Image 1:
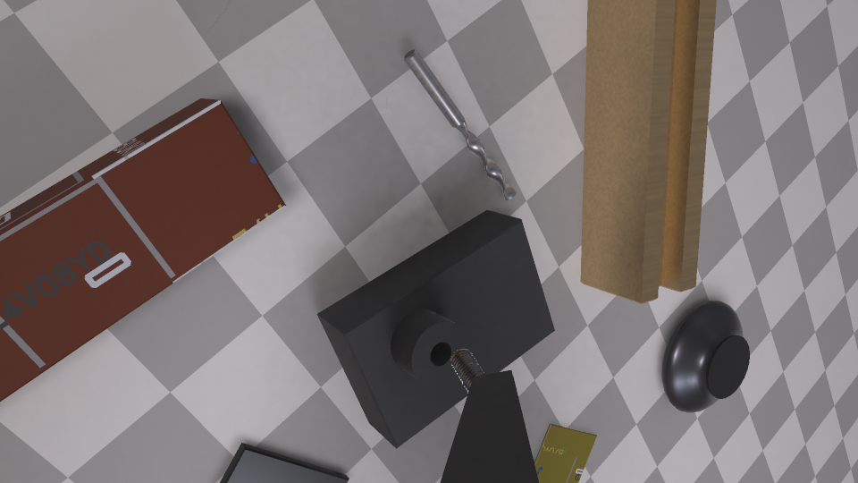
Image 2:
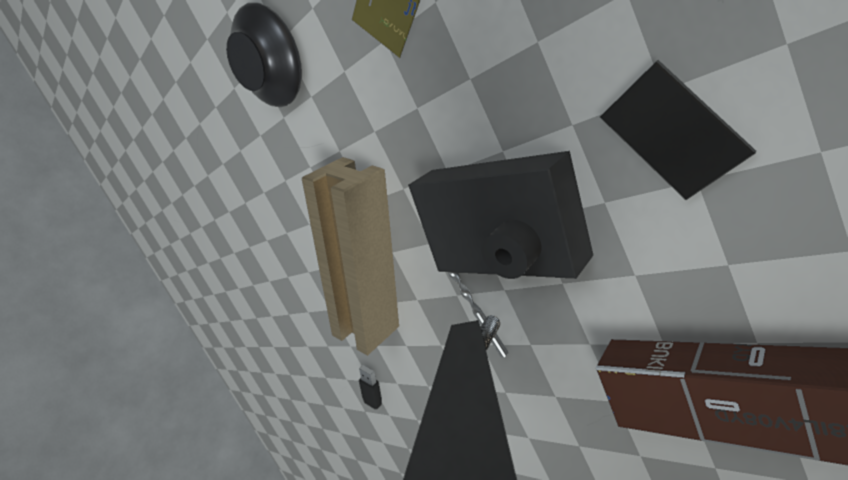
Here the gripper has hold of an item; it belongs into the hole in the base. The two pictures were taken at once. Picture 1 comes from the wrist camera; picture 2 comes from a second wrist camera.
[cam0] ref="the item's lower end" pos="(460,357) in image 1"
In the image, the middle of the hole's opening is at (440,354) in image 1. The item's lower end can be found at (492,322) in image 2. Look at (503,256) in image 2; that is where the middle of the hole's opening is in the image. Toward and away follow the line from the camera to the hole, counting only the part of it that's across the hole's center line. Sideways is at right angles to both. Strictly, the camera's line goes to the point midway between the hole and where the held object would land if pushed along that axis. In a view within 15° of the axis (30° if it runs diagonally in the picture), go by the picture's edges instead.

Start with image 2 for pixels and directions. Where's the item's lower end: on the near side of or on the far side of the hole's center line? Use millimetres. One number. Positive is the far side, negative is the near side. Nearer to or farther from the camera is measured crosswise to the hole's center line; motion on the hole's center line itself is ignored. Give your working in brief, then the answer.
Image 2: tip at (492,322), hole at (503,256)
Image 1: tip at (460,357), hole at (440,354)
Let g be the gap along the axis, d the offset away from image 2's camera, and s the offset to the right in image 2
s ≈ 13.5 mm
In image 2 it looks 19.6 mm out along the axis: 0.68 g + 0.73 d - 0.04 s = 19.6
In image 1 it looks -1.9 mm across the axis (down is positive): -0.98 d + 0.19 s = -1.9
Solving: g = 24.7 mm, d = 4.6 mm
Answer: 4.6
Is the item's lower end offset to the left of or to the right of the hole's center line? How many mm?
right, 13.5 mm
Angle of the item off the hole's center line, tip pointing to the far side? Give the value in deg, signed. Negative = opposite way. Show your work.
If it were straight, the item would be seen about 49° from end-on
It's seen about 32° from end-on
Its rear end leans 49 - 32 = 17° to the near side, so its tip points to the far side
Answer: 17
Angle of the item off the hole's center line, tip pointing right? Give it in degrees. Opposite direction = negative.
-5
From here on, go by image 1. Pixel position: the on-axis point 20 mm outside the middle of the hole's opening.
(480,378)
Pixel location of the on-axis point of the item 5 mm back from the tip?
(467,369)
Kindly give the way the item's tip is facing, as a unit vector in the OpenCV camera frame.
[-0.32, -0.44, 0.84]
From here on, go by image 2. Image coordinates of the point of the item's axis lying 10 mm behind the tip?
(485,335)
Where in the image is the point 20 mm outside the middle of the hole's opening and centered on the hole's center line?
(477,283)
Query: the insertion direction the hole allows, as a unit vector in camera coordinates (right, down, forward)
[0.60, -0.44, 0.67]
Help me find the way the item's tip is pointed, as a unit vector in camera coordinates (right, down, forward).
[0.40, -0.29, 0.87]
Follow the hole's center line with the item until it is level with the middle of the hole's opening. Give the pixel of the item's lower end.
(523,286)
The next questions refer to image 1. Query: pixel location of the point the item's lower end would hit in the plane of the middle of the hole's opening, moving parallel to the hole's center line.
(412,328)
